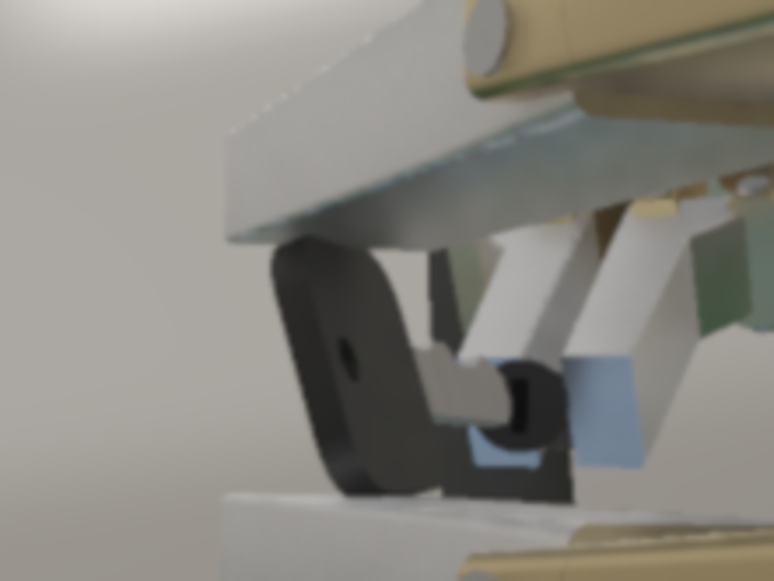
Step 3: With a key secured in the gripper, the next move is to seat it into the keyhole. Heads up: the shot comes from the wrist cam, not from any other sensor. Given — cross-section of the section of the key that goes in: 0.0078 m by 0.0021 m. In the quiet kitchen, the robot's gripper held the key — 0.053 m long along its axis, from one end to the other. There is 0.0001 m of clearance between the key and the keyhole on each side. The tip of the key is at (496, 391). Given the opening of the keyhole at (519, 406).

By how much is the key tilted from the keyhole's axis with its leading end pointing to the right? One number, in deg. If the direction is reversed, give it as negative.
0

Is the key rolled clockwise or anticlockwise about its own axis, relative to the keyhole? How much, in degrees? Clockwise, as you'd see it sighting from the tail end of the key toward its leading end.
17 degrees anticlockwise

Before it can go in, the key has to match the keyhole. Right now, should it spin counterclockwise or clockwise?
clockwise

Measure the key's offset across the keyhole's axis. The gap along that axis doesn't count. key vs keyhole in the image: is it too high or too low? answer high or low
low

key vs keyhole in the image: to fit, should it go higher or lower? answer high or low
high

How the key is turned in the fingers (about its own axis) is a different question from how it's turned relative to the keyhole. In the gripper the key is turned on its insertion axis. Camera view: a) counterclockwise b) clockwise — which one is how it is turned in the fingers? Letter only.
a

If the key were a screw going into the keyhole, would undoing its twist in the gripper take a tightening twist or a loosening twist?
It would take a tightening twist of 17 degrees.

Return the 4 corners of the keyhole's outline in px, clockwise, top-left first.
(511, 378), (528, 378), (527, 434), (510, 433)

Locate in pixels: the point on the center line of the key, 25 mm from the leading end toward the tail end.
(423, 379)

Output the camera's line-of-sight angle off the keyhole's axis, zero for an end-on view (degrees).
15

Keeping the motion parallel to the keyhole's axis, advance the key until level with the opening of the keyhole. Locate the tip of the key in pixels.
(615, 412)
